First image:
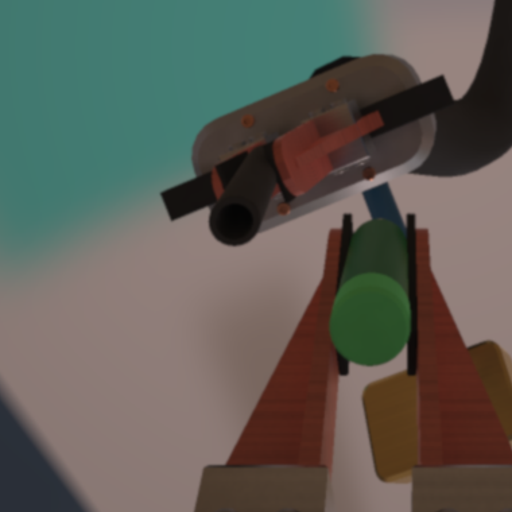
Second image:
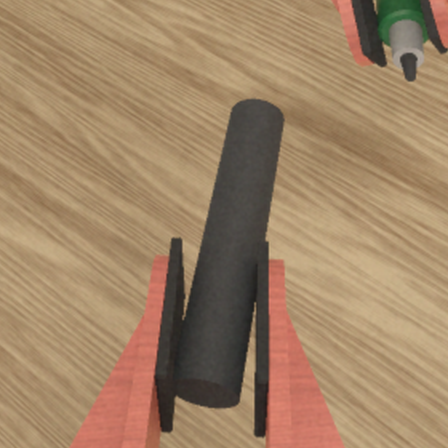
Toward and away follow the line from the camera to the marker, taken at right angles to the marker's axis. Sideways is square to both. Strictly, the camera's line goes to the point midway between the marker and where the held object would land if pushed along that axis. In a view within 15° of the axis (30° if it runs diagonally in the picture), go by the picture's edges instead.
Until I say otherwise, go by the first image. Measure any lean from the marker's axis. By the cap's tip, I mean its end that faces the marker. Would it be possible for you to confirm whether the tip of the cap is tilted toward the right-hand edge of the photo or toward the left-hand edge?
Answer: It is tilted toward the right-hand edge.
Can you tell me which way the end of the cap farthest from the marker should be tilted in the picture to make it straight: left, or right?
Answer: Right
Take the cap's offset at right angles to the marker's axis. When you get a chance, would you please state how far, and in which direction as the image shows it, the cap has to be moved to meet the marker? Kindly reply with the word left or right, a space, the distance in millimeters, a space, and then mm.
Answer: right 27.6 mm
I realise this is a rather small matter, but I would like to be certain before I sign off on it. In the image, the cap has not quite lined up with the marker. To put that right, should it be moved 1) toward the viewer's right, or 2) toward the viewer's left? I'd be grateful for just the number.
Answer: 1
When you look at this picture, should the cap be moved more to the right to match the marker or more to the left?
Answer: right
